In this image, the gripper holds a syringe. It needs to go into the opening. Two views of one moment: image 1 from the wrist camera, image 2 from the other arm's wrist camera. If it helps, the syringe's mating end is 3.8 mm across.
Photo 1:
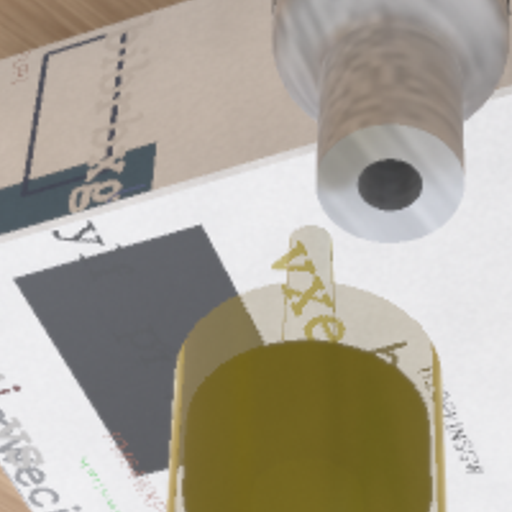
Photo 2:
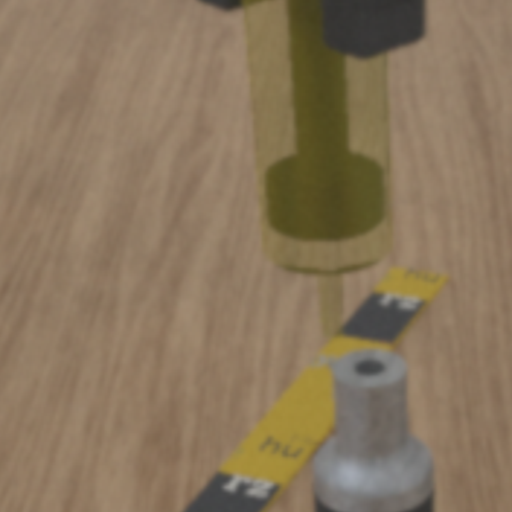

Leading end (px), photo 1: (310, 241)
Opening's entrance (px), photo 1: (390, 185)
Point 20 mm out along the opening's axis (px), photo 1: (389, 382)
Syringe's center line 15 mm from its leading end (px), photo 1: (308, 393)
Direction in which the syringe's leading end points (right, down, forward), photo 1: [0.00, -0.78, 0.63]
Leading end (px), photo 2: (332, 333)
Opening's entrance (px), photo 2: (369, 367)
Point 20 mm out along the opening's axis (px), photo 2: (364, 238)
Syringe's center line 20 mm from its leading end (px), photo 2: (325, 203)
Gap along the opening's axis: 4.1 mm
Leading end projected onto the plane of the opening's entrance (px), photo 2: (333, 358)
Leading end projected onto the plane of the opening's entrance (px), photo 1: (312, 203)
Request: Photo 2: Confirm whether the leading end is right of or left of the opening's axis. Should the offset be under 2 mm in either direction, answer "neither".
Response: Left
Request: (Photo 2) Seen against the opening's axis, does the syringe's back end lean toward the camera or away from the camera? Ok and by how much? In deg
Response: 1° toward
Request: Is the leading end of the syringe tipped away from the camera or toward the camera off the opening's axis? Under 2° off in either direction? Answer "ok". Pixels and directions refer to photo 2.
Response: ok
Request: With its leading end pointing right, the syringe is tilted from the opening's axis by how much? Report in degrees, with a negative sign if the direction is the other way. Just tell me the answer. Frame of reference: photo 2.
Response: 0
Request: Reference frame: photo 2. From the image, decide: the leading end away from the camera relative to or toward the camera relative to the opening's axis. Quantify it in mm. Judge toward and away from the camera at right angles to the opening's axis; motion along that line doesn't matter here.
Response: 3.0 mm away
